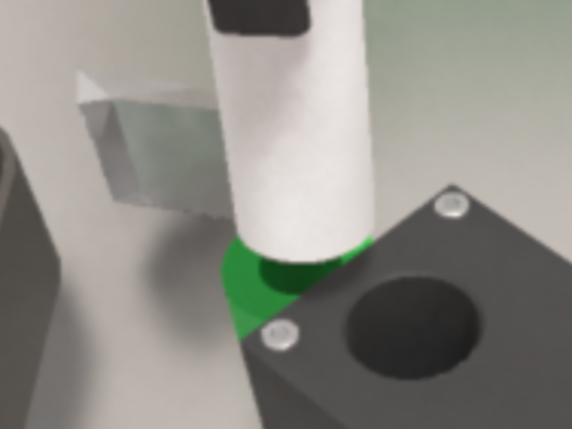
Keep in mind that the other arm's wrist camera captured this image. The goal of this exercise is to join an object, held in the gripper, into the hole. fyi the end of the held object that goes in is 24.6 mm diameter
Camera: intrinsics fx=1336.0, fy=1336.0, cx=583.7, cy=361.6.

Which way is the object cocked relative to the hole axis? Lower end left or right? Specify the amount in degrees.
left, 3.4°
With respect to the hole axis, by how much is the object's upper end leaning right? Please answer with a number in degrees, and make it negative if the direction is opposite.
+3.4
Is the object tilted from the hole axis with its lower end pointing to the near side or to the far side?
near side
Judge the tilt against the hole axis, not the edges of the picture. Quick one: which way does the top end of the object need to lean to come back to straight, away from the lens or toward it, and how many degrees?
Toward the lens, 11.1°
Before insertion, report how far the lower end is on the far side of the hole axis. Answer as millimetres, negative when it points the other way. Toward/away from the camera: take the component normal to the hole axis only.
+14
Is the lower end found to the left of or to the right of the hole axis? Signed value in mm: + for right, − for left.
-16
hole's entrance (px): (412, 323)
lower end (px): (307, 225)
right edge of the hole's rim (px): (479, 314)
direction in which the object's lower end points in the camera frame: [-0.05, 0.76, 0.65]
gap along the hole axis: 15 mm
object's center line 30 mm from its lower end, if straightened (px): (283, 98)
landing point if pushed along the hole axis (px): (318, 282)
